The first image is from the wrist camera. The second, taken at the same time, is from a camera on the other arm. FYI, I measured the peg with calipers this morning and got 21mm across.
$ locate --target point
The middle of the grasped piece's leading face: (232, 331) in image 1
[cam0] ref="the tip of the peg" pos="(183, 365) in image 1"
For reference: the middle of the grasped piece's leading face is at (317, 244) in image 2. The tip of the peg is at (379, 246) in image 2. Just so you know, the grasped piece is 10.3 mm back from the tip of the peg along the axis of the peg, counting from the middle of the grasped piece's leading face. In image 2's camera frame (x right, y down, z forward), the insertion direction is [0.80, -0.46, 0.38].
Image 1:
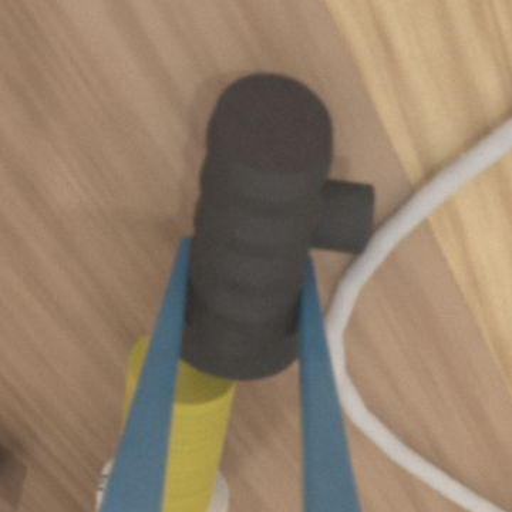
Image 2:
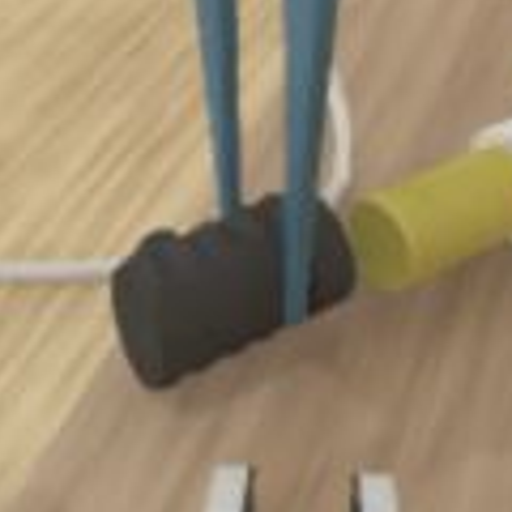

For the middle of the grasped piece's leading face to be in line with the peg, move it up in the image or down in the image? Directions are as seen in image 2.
Down
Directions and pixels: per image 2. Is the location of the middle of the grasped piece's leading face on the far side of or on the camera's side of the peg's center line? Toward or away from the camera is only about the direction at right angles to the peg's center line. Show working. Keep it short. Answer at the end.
Image 2: leading end at (317, 244), peg at (379, 246)
Image 1: leading end at (232, 331), peg at (183, 365)
Let g be the gap along the axis, d the offset away from image 2's camera, and s the offset downward in image 2
s ≈ -5.8 mm
In image 2 it looks 11.6 mm out along the axis: 0.85 g + 0.53 d + 0.01 s = 11.6
In image 1 it looks 8.0 mm across the axis (right is positive): 0.67 d - 0.74 s = 8.0
Solving: g = 10.3 mm, d = 5.5 mm
=> Far side
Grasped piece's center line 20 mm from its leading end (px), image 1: (249, 245)
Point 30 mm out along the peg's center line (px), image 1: (202, 240)
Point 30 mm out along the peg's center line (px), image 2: (263, 301)
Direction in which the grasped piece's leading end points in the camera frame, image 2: [0.80, -0.46, 0.38]
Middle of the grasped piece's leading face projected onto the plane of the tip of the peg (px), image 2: (355, 227)
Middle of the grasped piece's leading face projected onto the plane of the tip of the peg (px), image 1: (224, 370)
